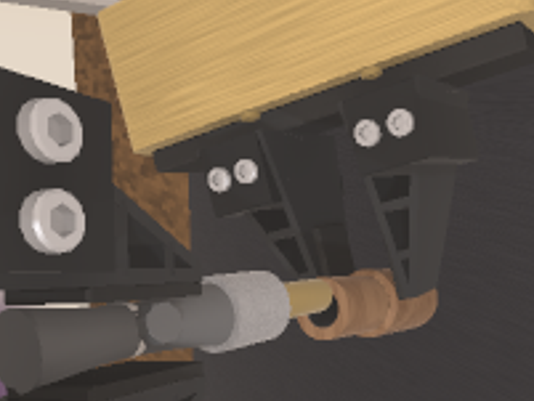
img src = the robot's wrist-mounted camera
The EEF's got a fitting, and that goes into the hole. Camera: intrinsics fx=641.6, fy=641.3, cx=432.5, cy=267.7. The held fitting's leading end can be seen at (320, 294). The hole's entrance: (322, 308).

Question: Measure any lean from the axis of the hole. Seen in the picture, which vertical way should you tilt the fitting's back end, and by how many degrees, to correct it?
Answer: Up, 3°
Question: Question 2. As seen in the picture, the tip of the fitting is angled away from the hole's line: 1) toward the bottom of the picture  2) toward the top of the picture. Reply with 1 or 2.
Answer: 2
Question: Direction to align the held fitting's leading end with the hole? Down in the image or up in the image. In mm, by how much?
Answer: down, 3 mm
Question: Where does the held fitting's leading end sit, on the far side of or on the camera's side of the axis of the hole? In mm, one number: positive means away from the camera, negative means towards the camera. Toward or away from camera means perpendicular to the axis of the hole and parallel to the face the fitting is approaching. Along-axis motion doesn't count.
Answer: -3
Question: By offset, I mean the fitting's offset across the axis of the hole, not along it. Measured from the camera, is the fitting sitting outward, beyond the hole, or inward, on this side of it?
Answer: Inward
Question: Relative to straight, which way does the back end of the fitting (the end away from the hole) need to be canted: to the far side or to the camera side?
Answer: Camera side
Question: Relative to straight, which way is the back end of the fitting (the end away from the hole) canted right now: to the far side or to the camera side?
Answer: Far side
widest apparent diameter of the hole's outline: 36 px
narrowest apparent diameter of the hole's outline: 31 px
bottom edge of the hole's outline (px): (323, 327)
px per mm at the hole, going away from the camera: 4.0
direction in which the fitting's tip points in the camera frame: [0.45, -0.08, 0.89]
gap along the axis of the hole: 5 mm
